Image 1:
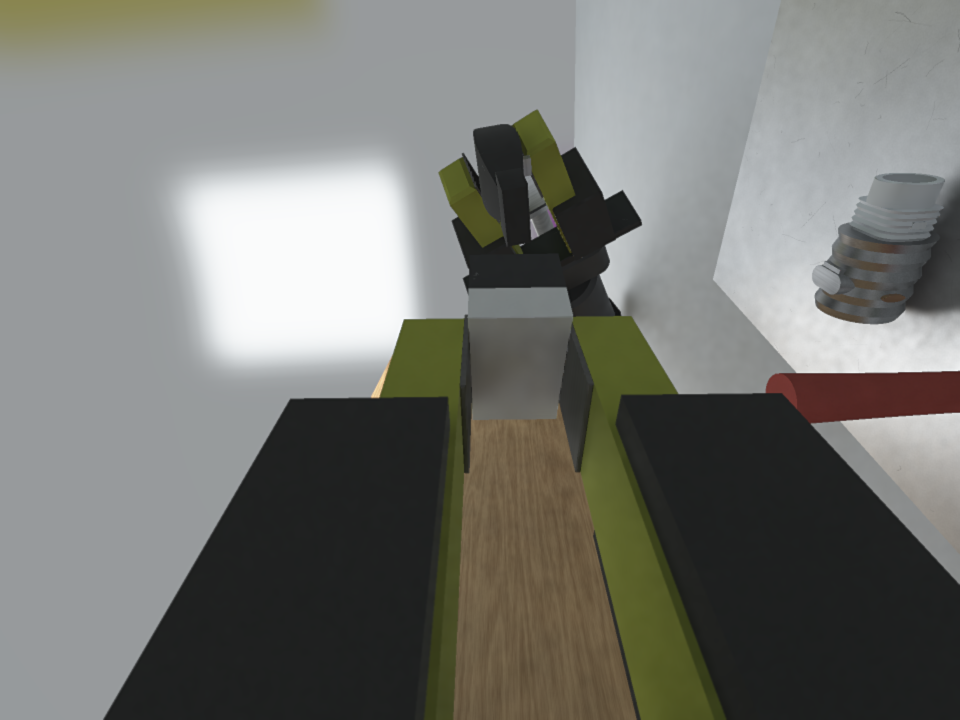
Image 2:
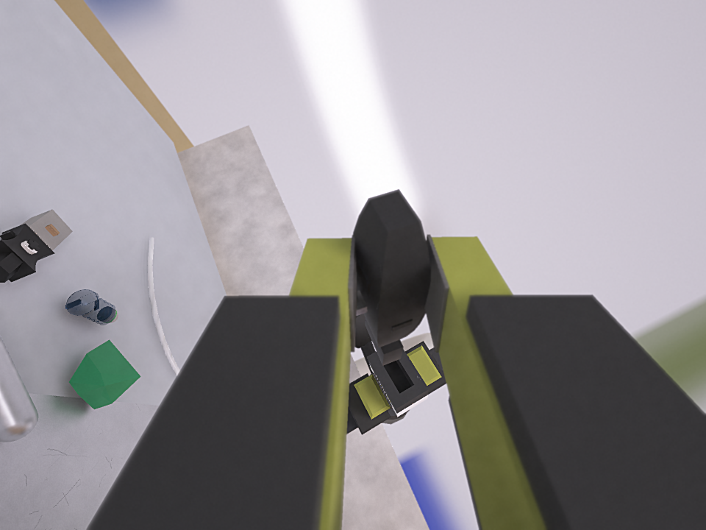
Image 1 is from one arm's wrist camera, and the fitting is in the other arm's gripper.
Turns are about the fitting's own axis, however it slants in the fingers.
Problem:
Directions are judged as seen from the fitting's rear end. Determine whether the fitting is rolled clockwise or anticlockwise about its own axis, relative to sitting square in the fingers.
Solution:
anticlockwise

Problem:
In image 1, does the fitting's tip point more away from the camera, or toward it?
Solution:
toward
